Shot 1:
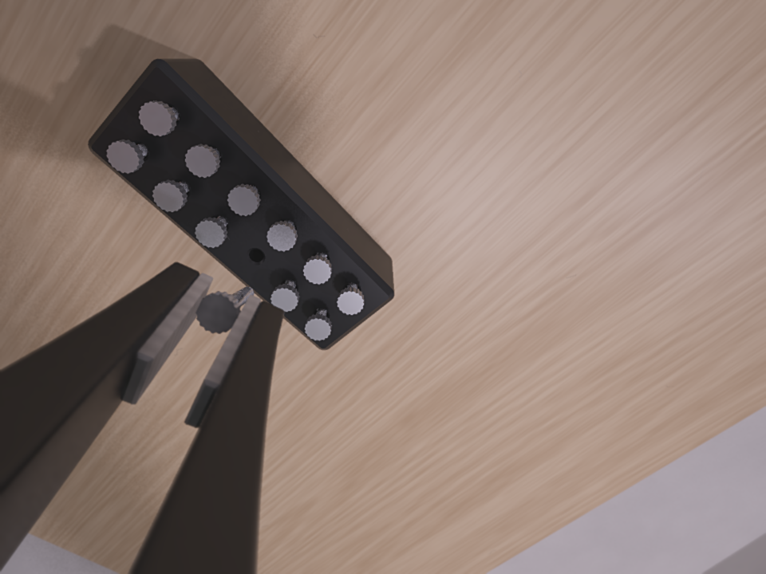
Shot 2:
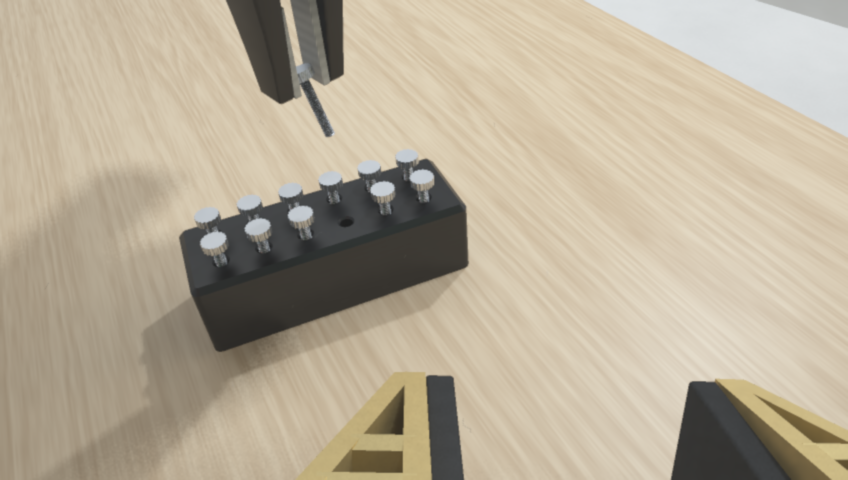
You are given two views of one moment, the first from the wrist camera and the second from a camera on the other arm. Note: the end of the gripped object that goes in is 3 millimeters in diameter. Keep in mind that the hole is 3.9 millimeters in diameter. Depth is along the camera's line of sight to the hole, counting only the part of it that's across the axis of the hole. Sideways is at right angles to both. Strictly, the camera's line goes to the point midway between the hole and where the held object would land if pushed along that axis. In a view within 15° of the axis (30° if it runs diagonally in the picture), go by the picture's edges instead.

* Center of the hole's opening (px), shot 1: [255, 256]
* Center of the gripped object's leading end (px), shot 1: [247, 293]
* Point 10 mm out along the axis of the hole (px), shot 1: [246, 272]
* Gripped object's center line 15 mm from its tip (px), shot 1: [225, 307]
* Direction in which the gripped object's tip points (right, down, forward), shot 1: [-0.03, -0.17, 0.99]
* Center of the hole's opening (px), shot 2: [346, 221]
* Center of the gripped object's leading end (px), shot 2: [330, 135]
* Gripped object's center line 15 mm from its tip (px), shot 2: [306, 86]
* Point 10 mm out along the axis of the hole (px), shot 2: [340, 195]
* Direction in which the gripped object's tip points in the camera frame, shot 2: [0.34, 0.77, 0.53]
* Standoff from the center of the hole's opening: 27 mm
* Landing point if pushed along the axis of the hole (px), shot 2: [344, 209]
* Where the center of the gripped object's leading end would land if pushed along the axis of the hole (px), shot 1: [273, 247]
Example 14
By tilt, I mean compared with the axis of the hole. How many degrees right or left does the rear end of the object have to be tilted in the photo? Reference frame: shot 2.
14° right.
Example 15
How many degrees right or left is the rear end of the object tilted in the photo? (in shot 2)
14° left.
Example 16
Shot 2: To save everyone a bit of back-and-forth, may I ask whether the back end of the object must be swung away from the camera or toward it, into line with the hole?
Toward
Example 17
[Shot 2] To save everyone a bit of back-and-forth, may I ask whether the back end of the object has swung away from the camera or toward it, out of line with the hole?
Away
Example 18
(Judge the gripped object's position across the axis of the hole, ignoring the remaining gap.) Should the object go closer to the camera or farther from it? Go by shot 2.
Closer
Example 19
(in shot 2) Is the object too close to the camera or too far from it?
Too far
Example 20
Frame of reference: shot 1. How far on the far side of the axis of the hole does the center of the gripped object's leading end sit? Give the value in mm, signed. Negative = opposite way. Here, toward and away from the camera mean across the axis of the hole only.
-5
